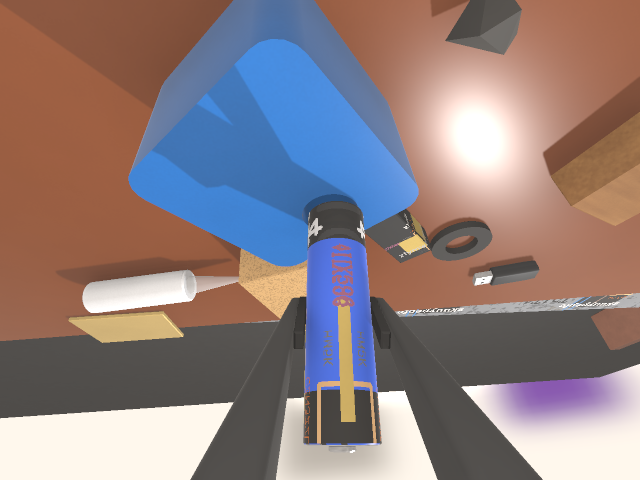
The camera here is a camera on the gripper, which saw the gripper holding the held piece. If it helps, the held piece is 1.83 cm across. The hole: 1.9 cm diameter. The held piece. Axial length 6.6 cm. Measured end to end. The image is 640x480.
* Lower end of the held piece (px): (335, 216)
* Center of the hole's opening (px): (330, 213)
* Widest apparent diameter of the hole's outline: 57 px
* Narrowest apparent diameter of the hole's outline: 36 px
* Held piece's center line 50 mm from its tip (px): (340, 376)
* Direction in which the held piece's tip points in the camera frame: [0.00, -0.86, 0.52]
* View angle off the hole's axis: 50°
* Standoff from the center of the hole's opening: 1.1 mm
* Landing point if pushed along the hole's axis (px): (335, 214)
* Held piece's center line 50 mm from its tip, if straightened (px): (357, 372)
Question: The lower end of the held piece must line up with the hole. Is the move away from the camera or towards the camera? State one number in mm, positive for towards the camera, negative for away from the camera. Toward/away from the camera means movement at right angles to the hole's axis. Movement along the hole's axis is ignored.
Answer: 0.5
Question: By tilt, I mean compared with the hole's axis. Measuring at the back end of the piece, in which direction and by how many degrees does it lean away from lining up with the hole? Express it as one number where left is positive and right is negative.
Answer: +5°
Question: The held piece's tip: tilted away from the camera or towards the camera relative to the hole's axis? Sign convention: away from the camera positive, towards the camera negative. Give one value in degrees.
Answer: -4
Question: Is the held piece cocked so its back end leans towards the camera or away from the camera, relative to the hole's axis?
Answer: Away
